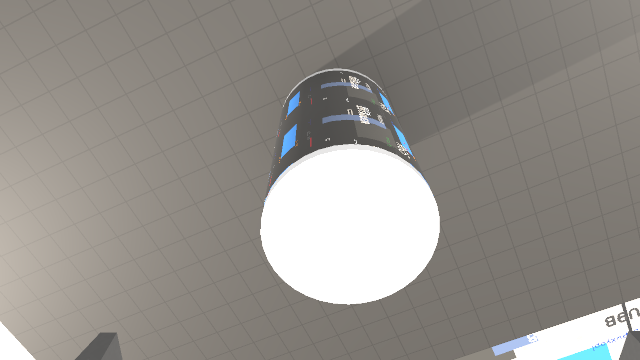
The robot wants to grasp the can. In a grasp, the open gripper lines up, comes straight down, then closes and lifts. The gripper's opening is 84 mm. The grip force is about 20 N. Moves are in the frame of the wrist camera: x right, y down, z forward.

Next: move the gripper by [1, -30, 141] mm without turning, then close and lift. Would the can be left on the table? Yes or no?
No
